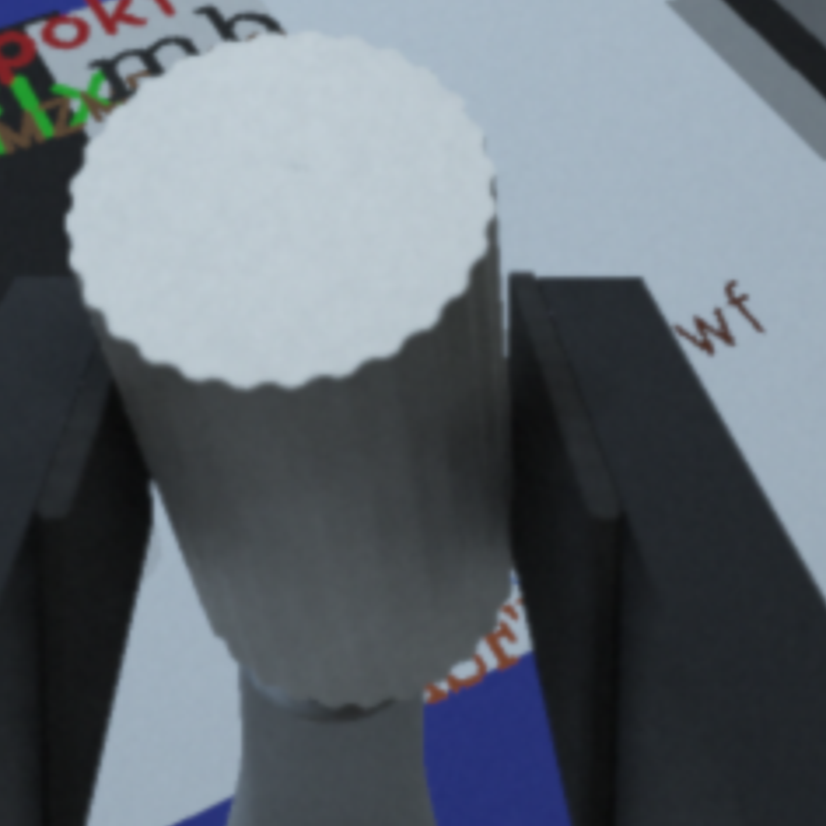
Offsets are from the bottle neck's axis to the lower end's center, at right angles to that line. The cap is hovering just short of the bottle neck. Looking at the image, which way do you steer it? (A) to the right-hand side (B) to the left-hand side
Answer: B
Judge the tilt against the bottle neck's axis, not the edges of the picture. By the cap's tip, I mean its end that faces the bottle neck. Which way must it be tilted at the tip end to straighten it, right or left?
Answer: left
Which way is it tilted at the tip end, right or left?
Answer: right
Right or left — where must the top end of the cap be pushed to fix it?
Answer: It must be pushed to the right.
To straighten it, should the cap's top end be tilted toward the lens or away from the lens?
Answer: Away from the lens, 8.3 degrees.
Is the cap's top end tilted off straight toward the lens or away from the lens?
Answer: Toward the lens, 8.3 degrees.
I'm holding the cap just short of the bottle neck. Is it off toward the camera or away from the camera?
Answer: It's off toward the camera.
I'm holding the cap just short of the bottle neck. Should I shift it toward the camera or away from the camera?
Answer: I should shift it away from the camera.
